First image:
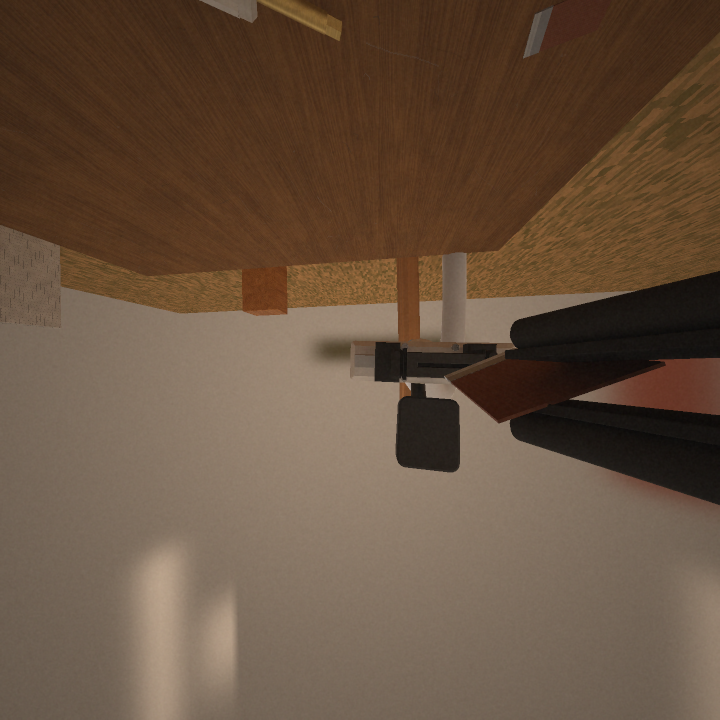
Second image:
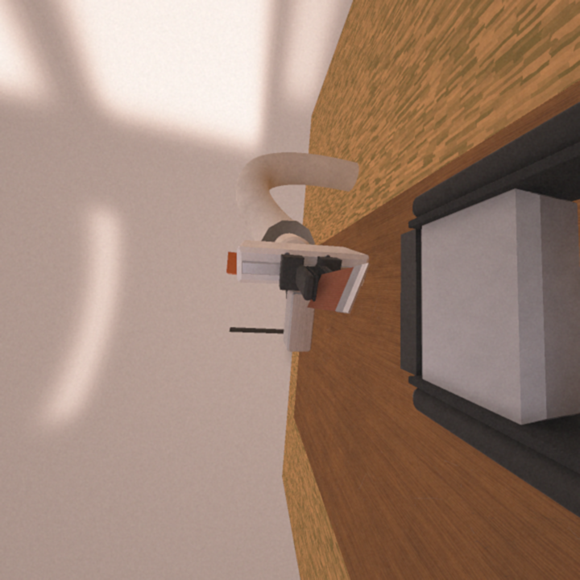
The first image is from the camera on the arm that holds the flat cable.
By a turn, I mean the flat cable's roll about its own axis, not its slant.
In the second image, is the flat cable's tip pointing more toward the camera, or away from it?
Toward
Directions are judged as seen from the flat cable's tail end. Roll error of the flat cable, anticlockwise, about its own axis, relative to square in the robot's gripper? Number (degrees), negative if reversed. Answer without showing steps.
25
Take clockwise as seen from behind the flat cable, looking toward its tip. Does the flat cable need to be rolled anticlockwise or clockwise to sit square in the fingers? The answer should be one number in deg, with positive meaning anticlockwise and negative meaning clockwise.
-25
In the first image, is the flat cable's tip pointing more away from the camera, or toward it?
Away
